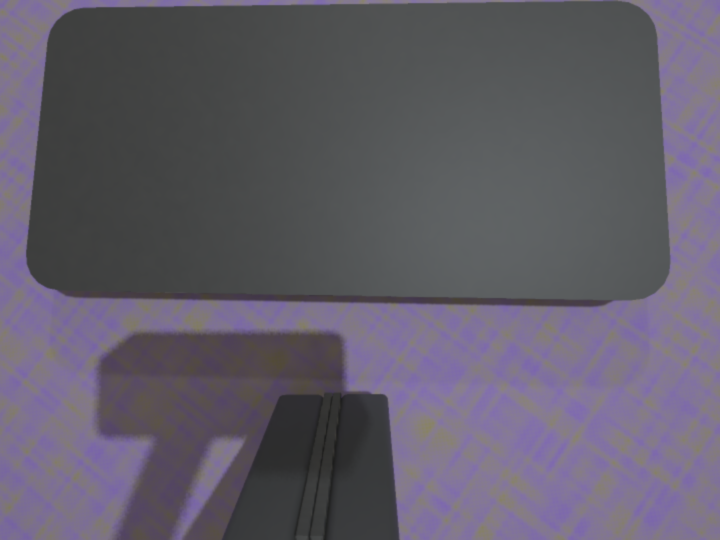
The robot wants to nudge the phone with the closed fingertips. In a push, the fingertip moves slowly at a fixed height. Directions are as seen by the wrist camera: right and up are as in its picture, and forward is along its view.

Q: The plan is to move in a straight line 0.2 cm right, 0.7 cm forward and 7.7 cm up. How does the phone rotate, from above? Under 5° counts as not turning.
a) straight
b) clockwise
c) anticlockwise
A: a

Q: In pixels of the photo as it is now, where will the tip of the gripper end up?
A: (342, 136)

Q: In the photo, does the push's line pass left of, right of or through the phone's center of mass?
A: Through it
